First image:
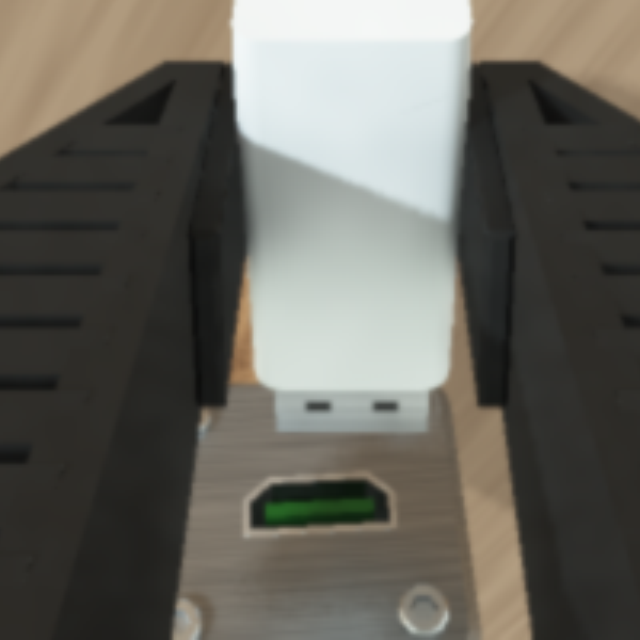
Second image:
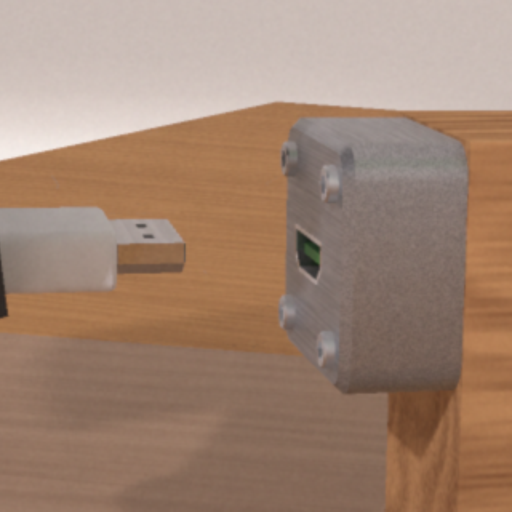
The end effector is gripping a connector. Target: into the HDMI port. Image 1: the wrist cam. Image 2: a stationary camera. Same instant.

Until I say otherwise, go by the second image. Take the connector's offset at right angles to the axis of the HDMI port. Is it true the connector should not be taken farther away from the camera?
Yes
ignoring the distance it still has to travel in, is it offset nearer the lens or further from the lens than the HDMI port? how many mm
further from the lens, 3.1 mm
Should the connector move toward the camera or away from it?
toward
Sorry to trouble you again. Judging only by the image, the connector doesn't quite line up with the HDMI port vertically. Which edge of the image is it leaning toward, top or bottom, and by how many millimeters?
Top, 1.4 mm
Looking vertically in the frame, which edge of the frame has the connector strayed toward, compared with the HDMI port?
The top edge
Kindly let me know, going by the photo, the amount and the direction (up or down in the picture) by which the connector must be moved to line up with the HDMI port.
Down, 1.4 mm
